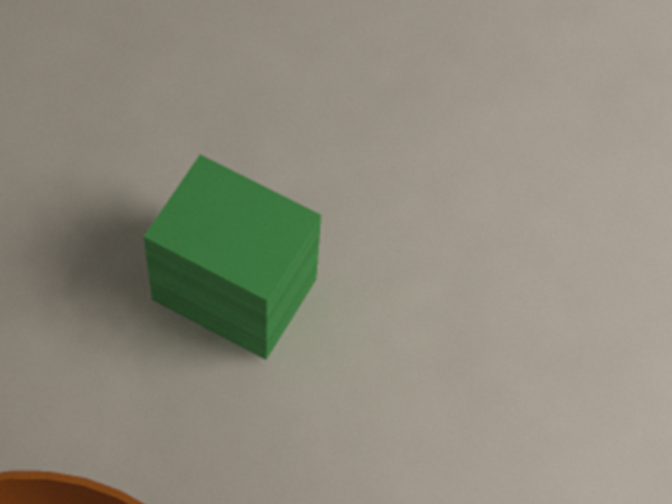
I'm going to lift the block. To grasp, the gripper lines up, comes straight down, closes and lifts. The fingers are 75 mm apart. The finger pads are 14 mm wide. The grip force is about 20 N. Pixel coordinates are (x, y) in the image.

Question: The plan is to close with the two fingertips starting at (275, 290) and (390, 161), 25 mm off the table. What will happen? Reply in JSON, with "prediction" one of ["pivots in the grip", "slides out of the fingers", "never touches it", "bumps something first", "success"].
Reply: {"prediction": "bumps something first"}
